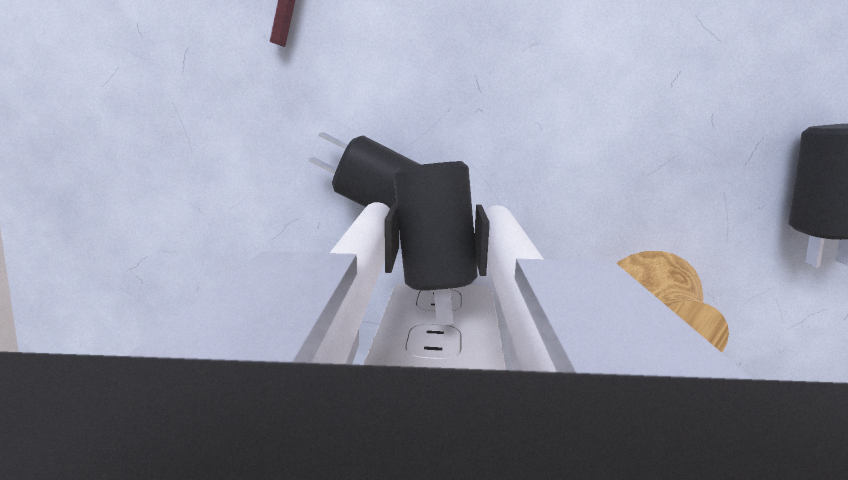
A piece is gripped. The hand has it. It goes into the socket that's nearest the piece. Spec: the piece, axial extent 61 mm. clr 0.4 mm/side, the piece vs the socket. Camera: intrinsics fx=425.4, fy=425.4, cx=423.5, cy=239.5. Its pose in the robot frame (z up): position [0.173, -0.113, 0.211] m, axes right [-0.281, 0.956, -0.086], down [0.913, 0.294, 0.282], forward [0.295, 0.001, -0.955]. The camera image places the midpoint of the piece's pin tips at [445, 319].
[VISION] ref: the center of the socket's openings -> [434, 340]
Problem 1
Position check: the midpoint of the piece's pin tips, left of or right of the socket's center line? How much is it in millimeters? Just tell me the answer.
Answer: 4.1 mm right
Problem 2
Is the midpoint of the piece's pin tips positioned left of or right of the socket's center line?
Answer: Right
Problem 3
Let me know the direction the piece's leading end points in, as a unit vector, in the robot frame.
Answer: [0.91, 0.38, 0.15]
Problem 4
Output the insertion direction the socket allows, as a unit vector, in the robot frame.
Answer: [0.96, 0.26, 0.00]
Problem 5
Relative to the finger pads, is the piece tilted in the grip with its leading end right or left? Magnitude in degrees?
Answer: 7 degrees right
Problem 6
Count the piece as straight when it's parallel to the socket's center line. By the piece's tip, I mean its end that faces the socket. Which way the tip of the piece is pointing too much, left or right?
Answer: It points too much to the right.
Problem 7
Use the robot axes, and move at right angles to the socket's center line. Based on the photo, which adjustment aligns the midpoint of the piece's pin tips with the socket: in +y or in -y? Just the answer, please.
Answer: -y
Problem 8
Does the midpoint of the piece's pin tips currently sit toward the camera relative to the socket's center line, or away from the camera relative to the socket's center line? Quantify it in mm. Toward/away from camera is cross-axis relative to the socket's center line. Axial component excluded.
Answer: 3.1 mm away
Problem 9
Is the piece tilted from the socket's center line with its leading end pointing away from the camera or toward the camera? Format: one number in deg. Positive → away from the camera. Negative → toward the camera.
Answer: -9
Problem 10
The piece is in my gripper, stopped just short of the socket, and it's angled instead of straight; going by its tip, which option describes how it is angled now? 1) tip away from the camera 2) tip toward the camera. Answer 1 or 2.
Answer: 2
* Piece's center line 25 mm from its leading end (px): [439, 258]
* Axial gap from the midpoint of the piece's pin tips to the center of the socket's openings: 7.5 mm
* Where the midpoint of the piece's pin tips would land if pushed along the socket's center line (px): [444, 336]
